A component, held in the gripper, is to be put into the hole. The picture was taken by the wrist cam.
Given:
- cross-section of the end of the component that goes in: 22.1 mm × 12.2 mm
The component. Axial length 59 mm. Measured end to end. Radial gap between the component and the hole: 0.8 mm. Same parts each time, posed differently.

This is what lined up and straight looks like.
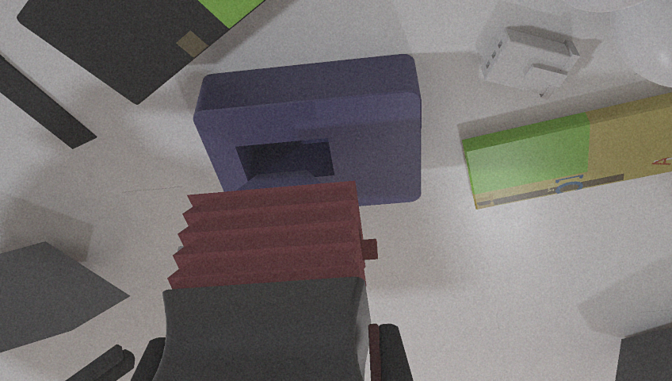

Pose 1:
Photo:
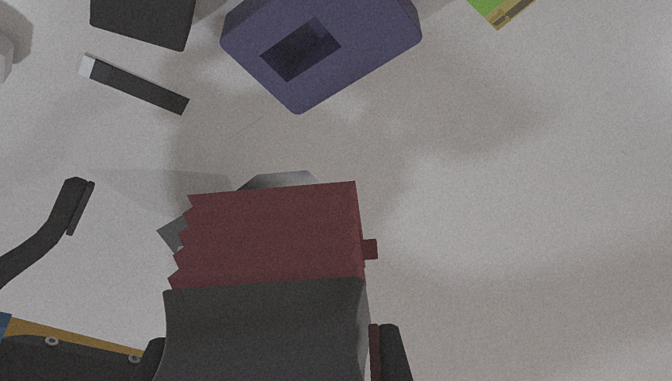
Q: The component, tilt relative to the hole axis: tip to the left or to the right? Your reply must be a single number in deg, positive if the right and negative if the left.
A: 0.0
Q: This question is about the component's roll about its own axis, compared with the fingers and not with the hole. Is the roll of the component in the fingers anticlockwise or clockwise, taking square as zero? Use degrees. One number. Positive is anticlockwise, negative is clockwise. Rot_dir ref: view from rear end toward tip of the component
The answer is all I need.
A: 0.0
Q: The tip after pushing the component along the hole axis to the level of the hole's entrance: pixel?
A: (295, 46)
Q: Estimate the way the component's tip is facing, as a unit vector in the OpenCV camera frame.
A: [-0.01, -0.76, 0.65]

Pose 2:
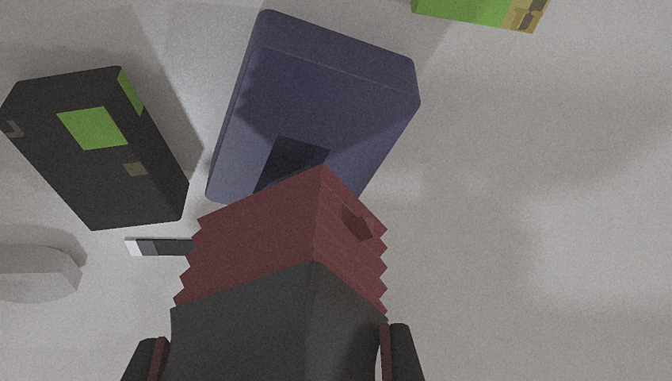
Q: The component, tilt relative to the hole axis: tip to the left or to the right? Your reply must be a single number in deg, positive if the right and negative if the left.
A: +4.0
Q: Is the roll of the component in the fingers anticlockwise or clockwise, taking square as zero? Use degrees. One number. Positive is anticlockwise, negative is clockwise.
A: +27.7
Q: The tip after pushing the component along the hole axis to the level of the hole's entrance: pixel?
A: (298, 165)
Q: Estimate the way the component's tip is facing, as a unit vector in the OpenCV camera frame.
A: [0.06, -0.75, 0.66]

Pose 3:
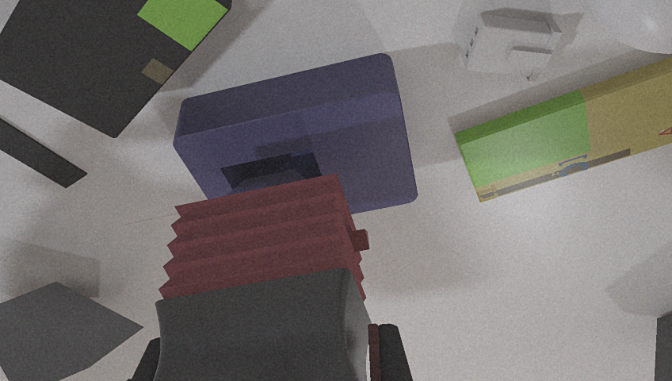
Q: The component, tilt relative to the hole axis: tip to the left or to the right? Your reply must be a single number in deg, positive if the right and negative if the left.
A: +0.1
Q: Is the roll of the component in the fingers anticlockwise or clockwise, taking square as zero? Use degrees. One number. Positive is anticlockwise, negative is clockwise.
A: +6.3
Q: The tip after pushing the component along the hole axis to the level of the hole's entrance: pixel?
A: (273, 176)
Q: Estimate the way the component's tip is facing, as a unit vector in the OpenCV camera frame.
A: [-0.06, -0.75, 0.66]

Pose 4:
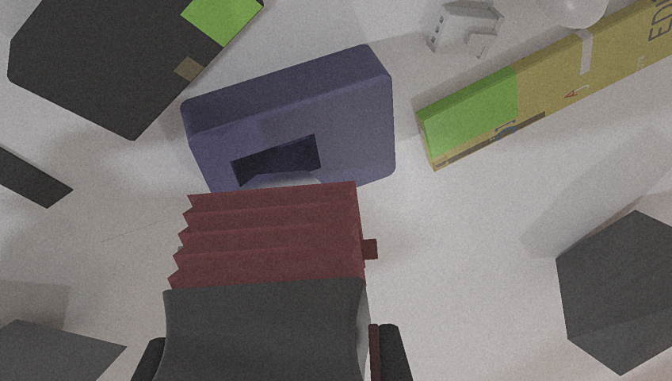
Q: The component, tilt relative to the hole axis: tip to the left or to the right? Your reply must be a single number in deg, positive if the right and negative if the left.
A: +19.1
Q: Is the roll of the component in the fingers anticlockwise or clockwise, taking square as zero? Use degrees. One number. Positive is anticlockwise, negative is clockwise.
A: 0.0
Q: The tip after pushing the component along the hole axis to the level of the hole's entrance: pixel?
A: (272, 149)
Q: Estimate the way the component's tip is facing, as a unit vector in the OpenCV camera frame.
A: [-0.01, -0.76, 0.65]

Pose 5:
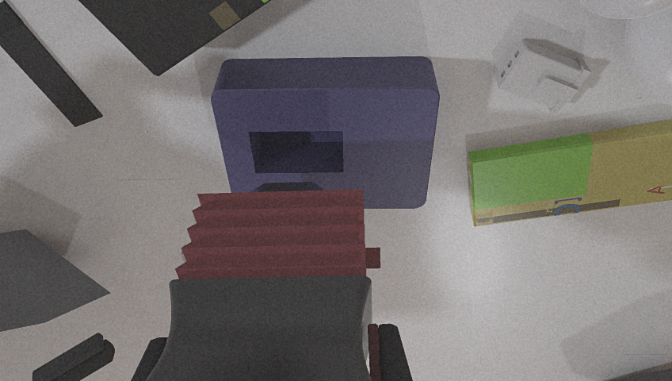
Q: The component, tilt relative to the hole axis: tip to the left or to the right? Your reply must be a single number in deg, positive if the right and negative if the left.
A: 0.0
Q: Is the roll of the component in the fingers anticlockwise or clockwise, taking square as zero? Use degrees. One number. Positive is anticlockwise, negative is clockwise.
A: -4.1
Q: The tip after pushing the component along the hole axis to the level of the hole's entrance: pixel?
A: (292, 172)
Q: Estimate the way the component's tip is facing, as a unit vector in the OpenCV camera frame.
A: [0.01, -0.69, 0.73]

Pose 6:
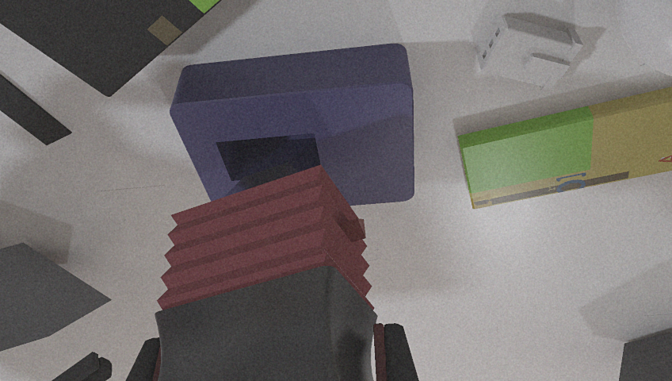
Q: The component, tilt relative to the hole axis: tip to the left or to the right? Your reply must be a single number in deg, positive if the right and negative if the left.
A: -3.7
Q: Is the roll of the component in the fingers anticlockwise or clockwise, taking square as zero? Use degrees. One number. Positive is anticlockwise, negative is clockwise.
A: +16.3
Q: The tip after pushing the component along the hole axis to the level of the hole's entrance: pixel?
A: (272, 171)
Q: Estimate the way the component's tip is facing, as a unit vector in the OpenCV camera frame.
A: [-0.06, -0.78, 0.62]

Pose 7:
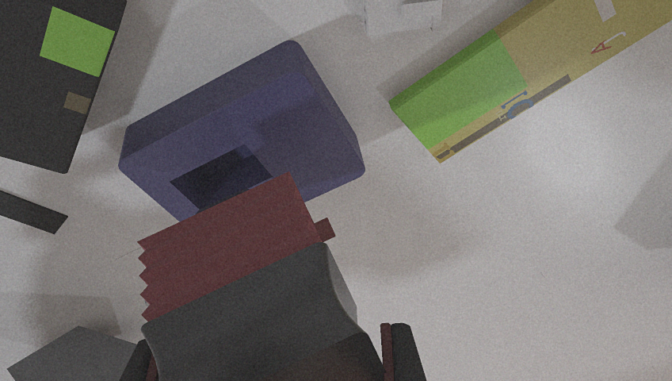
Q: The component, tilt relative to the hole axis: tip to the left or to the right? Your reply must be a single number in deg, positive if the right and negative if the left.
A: -9.3
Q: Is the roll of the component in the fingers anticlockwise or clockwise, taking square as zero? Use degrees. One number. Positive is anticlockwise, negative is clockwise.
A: +10.0
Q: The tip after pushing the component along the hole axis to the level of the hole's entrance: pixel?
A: (228, 182)
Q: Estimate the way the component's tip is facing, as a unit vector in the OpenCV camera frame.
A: [-0.32, -0.60, 0.74]
